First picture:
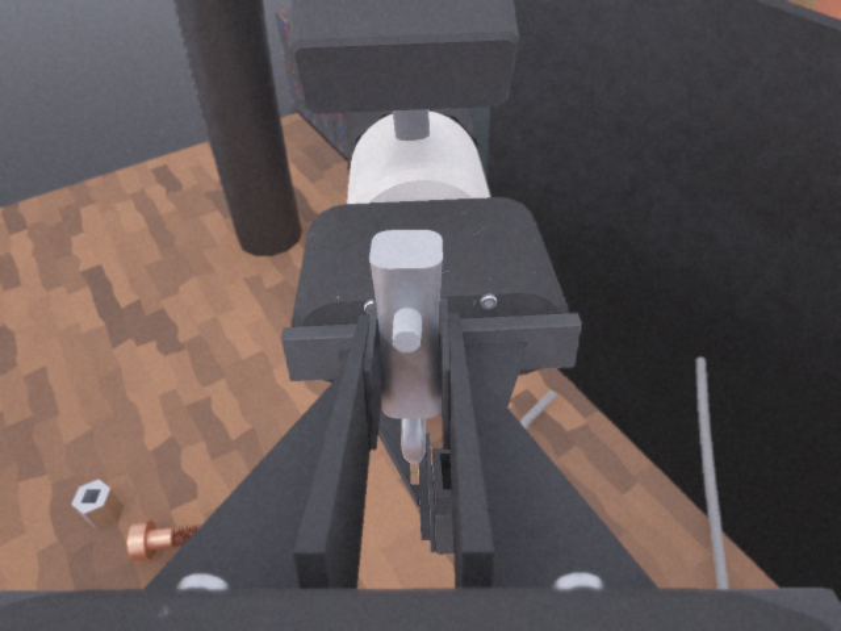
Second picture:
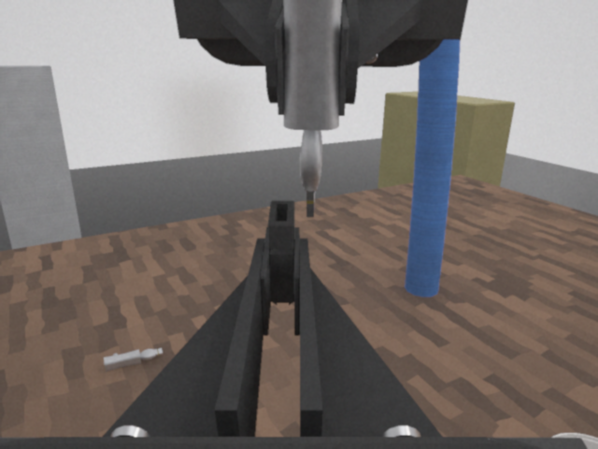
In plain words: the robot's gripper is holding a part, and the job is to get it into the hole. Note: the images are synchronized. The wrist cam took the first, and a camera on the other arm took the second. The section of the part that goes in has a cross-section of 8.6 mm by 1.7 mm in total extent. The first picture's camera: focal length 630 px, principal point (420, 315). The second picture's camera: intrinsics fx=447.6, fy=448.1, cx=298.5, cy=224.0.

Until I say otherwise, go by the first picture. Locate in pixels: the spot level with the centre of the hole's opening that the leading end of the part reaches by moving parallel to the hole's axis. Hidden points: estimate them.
(415, 471)
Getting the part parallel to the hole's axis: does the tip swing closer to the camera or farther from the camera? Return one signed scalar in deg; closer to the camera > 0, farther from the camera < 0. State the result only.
-3
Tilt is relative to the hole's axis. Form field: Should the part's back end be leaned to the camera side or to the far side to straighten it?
The back end should be leaned 3° to the camera side.
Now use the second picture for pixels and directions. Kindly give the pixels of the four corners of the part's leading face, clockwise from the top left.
(308, 200), (314, 200), (313, 217), (306, 217)
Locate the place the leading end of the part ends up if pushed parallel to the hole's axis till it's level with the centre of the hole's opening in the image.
(310, 211)
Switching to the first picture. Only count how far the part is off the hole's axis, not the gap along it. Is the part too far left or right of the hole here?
left
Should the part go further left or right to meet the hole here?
right
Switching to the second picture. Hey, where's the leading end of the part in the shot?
(310, 208)
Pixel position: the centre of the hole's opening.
(281, 211)
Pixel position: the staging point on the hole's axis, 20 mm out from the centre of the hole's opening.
(280, 130)
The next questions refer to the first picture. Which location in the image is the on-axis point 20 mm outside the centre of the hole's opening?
(448, 407)
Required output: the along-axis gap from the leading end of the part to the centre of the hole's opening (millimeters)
0.8 mm
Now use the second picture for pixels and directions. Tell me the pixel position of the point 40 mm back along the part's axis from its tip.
(312, 28)
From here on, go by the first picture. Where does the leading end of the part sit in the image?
(415, 468)
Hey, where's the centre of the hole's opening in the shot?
(447, 470)
